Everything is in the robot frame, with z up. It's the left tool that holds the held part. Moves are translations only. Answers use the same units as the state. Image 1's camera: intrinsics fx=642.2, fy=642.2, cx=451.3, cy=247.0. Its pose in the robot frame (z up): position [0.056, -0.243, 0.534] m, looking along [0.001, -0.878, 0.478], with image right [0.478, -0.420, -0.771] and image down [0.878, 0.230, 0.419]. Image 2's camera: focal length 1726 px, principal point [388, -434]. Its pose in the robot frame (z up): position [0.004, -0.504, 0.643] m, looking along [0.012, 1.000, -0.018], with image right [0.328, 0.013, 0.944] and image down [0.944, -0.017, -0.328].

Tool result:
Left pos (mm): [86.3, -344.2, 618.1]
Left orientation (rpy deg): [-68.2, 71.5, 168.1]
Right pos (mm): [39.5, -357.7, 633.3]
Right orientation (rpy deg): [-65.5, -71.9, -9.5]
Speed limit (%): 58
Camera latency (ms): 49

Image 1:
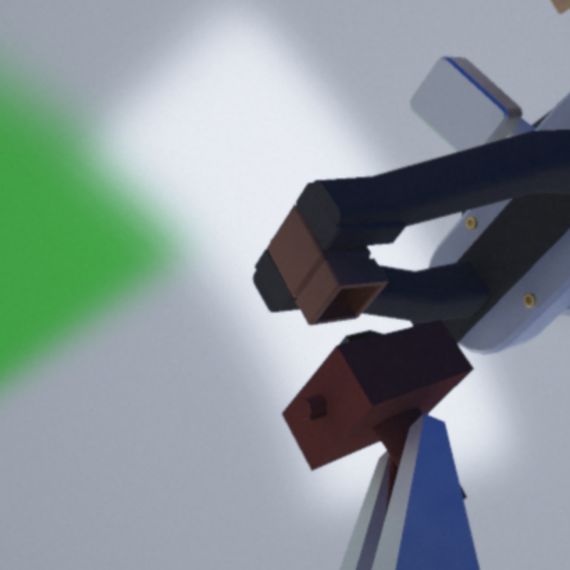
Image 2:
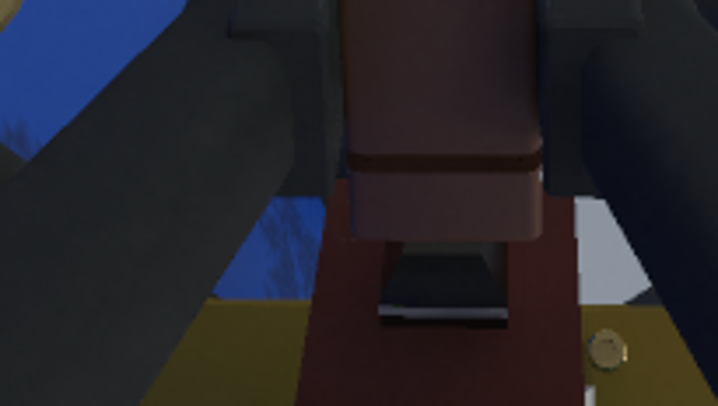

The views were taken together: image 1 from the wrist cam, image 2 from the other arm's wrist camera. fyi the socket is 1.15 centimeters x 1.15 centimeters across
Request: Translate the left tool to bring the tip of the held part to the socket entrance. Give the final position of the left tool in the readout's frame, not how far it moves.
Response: [79.0, -353.3, 620.8]
